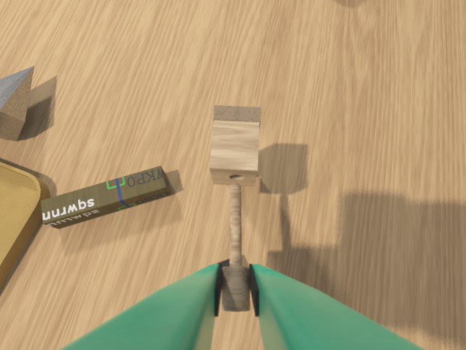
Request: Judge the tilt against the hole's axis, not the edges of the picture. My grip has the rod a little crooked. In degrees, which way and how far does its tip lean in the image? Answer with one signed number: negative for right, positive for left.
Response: 4°
